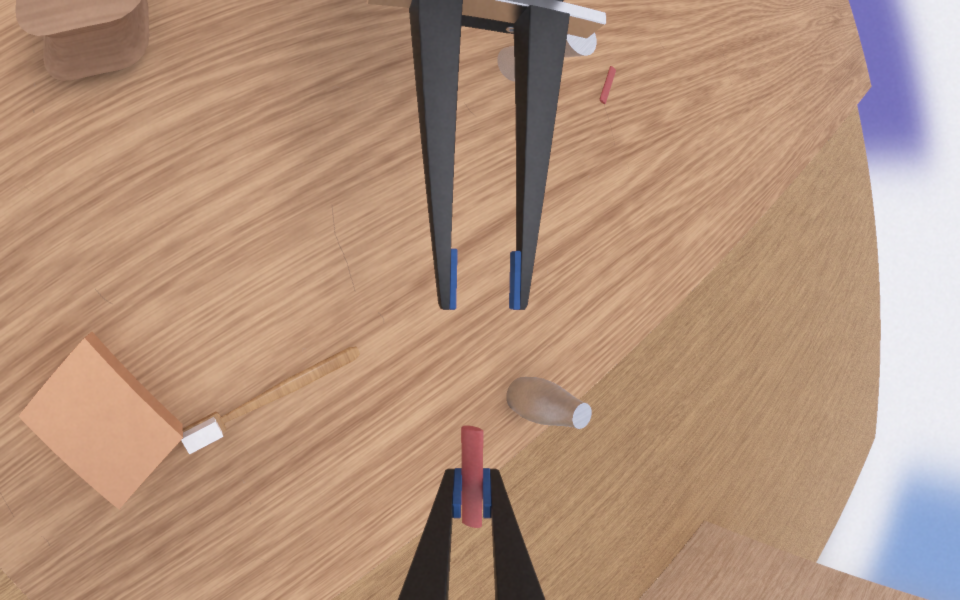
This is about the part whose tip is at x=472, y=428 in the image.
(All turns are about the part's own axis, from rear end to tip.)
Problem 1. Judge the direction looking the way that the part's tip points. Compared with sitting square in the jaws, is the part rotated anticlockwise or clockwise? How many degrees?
anticlockwise, 25°
